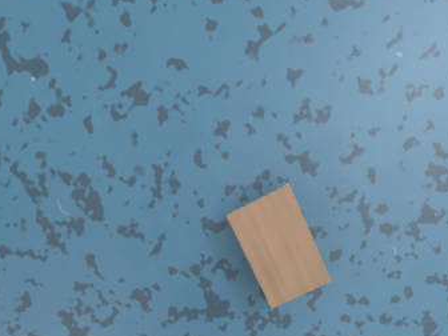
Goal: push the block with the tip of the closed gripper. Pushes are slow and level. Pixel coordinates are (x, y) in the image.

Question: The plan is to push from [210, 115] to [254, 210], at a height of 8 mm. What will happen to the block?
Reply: It slides along with almost no turn.
